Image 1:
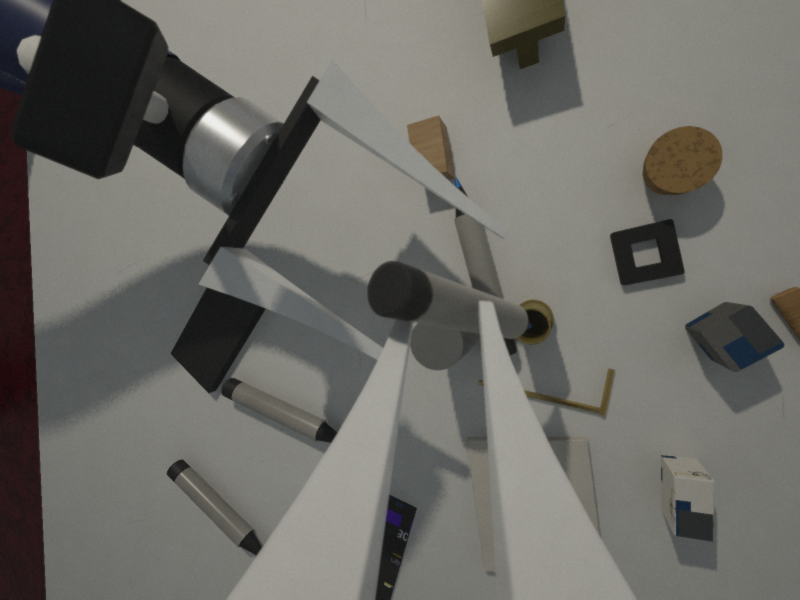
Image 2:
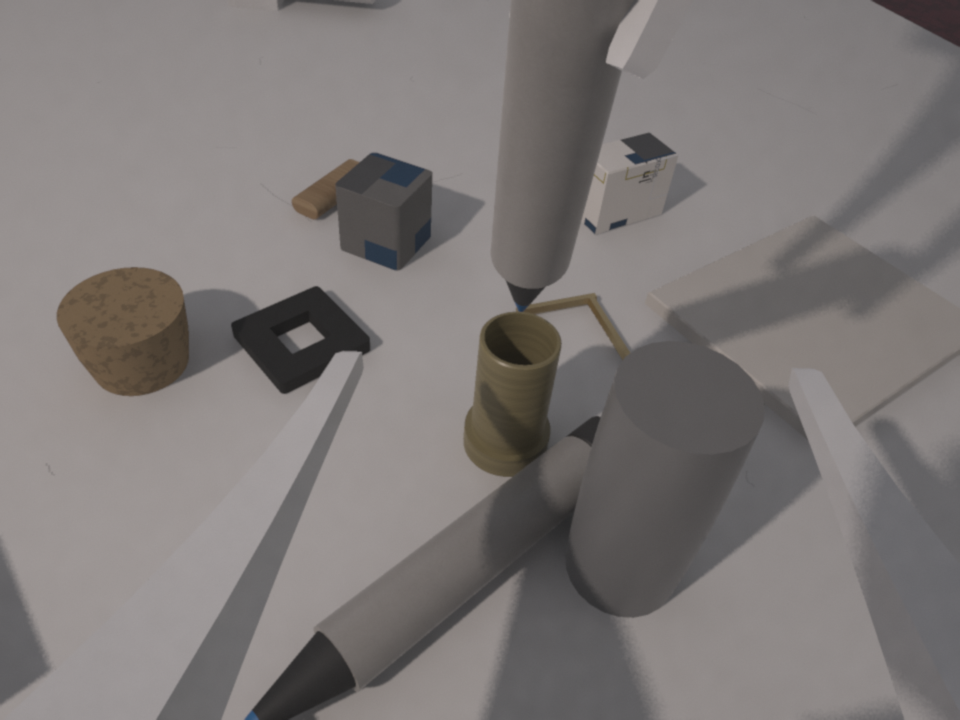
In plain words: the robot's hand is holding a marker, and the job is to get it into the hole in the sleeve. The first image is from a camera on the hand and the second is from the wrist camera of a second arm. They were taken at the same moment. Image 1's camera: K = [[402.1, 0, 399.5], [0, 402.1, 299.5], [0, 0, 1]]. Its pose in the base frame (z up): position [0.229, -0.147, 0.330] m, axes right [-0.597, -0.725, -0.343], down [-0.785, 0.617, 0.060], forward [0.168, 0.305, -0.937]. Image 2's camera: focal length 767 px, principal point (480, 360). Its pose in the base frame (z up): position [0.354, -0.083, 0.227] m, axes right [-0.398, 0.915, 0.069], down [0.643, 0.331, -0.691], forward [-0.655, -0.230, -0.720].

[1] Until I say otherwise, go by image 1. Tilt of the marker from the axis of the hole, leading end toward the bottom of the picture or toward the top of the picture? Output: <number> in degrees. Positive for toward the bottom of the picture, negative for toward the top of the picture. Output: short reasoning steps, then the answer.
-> Leading end at (529, 325)
50 mm back along its center line: (491, 316)
If it were straight, that would be at (525, 339)
The difference has a component of 21.2 px toward the top of the picture
At about 2.2 px/mm, that's 21.2 / 2.2 = 9.6 mm
Its back end leans asin(9.6 / 50) = 11° that way, so its leading end points toward the bottom of the picture
Answer: +11
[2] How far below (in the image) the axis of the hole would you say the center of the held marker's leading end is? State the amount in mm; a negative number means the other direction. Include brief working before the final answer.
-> Leading end at (529, 325), hole at (530, 326)
Gap along the axis ≈ 11.4 mm
Pushed straight in, it lands at (530, 323)
Its miss has a component of 2.5 px toward the top of the picture
Scale that way ≈ 1.7 px/mm
Offset = 2.5 / 1.7 = 1.5 mm
Answer: -1.5
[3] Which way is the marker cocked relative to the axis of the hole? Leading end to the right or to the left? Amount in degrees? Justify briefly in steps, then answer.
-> Leading end at (529, 325)
50 mm back along its center line: (491, 316)
If it were straight, that would be at (525, 339)
The difference has a component of 34.3 px to the left
At about 2.29 px/mm, that's 34.3 / 2.29 = 15.0 mm
Its back end leans asin(15.0 / 50) = 17° that way, so its leading end points to the right
Answer: Right, 17°
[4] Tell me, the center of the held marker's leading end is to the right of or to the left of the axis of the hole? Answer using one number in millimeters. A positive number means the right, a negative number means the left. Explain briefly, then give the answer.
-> Leading end at (529, 325), hole at (530, 326)
Gap along the axis ≈ 11.4 mm
Pushed straight in, it lands at (530, 323)
Its miss has a component of 0.5 px to the left
Scale that way ≈ 1.8 px/mm
Offset = 0.5 / 1.8 = 0.3 mm
Answer: -0.3
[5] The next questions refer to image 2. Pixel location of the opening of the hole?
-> (520, 338)
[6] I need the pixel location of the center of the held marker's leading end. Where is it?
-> (521, 309)
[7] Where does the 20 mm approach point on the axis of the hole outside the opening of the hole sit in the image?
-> (529, 281)
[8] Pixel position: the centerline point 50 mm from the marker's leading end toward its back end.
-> (541, 193)
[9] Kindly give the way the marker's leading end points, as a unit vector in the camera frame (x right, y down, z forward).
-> [-0.03, 0.39, 0.92]
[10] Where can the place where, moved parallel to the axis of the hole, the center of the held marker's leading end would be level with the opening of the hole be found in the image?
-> (516, 340)
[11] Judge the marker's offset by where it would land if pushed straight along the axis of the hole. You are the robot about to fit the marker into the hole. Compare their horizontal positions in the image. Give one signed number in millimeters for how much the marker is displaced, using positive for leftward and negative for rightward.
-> +1.1 mm
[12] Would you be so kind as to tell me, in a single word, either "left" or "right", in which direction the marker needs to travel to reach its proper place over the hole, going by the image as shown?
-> right
